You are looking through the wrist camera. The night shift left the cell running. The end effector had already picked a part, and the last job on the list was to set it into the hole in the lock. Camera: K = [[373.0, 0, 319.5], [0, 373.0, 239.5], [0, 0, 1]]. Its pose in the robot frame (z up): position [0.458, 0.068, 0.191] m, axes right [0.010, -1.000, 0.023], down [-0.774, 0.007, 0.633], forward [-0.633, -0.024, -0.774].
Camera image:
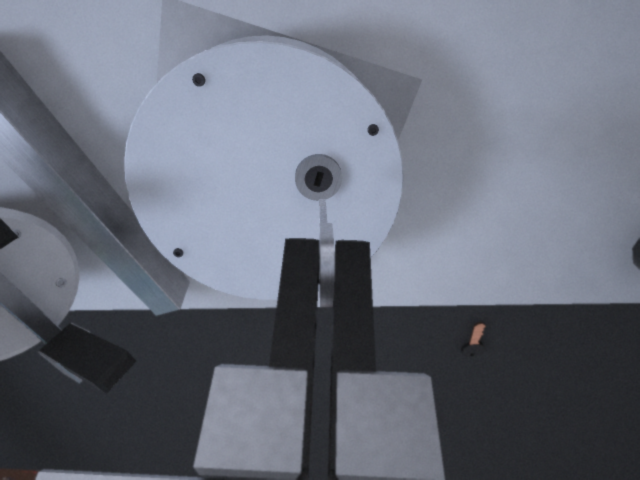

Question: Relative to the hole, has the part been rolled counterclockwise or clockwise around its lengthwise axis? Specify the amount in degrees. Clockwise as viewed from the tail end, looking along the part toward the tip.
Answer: counterclockwise, 16 deg
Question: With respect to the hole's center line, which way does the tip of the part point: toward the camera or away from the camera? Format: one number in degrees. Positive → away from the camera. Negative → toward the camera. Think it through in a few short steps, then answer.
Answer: If it were straight, the part would be seen about 26° from end-on
It's seen about 24° from end-on
Its tail end leans 26 - 24 = 2° toward the camera, so its tip points away from the camera
Final answer: 2
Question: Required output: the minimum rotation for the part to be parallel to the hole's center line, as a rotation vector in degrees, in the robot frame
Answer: [3, -1, 0]
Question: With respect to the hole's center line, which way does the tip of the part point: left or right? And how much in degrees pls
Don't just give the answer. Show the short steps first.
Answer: Tip at (322, 201)
50 mm back along its center line: (326, 278)
If it were straight, that would be at (335, 281)
The difference has a component of 7.5 px left
At about 3.75 px/mm, that's 7.5 / 3.75 = 2.0 mm
Its tail end leans asin(2.0 / 50) = 2° that way, so its tip points right
Final answer: right, 2 deg
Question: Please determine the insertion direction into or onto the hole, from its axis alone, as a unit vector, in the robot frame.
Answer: [-0.14, 0.04, -0.99]
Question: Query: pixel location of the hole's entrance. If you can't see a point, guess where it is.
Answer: (318, 179)
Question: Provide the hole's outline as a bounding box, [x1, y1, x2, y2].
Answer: [313, 171, 324, 187]
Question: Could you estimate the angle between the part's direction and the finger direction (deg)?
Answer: 23 deg
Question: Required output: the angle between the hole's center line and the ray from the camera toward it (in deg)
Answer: 22 deg
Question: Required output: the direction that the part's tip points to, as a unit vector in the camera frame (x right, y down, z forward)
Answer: [-0.02, -0.50, 0.87]
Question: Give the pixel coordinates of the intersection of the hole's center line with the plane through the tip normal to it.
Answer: (322, 201)
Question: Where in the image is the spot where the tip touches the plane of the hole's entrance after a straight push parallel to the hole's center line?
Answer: (318, 179)
